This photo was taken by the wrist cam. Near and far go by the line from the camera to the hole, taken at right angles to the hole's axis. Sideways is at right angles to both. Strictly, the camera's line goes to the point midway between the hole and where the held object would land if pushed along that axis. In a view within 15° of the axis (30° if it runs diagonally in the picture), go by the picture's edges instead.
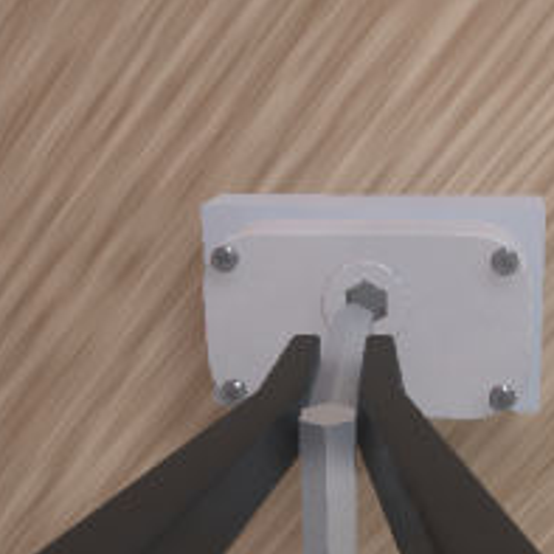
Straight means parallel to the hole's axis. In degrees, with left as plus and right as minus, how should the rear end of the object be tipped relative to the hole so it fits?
+4°
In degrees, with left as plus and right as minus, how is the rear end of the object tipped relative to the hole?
-4°
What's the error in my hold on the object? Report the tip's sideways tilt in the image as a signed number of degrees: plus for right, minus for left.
-4°
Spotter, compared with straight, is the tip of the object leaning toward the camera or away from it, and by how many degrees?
Away from the camera, 3°
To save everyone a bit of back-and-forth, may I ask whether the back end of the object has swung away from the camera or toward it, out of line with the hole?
Toward
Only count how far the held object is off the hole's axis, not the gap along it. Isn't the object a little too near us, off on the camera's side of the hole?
No
